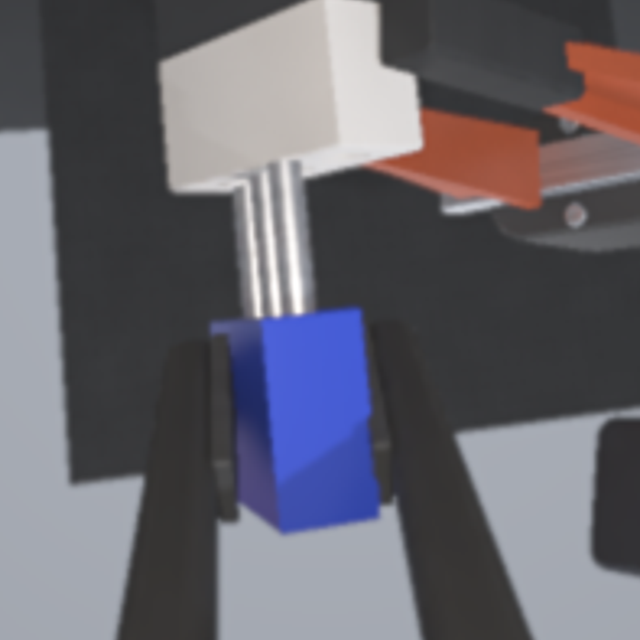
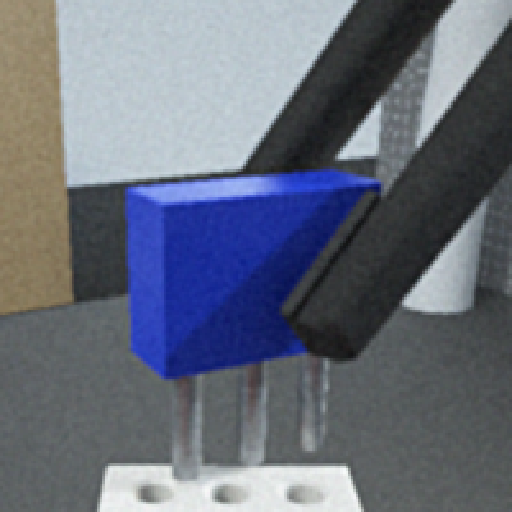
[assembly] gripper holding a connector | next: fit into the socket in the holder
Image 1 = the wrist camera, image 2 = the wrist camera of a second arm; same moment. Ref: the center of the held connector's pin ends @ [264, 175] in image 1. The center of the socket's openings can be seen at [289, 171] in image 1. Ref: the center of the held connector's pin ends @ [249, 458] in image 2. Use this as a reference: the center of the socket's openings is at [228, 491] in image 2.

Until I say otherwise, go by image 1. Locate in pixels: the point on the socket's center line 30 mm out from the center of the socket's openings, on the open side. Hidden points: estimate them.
[309, 369]

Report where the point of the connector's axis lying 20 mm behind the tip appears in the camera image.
[277, 313]

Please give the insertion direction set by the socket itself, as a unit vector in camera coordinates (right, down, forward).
[-0.10, -0.98, 0.15]

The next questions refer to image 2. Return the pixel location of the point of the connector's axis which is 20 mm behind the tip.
[252, 348]

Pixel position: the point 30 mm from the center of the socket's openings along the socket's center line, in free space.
[232, 315]

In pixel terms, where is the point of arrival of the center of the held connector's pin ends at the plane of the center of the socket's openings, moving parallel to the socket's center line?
[249, 465]

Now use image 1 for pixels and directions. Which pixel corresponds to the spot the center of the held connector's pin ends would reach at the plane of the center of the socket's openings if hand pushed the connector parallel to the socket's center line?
[263, 166]

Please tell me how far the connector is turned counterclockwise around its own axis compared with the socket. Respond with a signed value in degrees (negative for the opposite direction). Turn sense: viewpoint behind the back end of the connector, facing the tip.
+26

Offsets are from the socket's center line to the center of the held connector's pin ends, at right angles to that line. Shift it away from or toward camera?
Away

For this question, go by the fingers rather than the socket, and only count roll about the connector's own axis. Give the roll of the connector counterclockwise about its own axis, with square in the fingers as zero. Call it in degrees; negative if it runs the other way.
-14

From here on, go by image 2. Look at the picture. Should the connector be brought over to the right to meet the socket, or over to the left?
left

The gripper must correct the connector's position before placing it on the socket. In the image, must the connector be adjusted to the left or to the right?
To the left
